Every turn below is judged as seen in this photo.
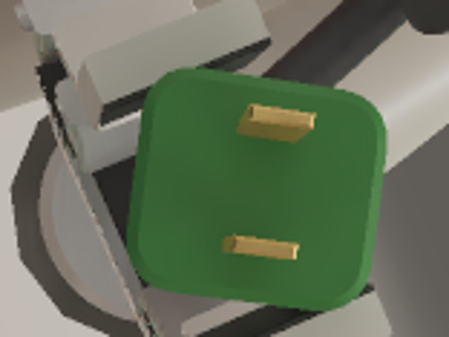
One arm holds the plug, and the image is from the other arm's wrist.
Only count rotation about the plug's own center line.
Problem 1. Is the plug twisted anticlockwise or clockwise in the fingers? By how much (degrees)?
clockwise, 30.8 degrees
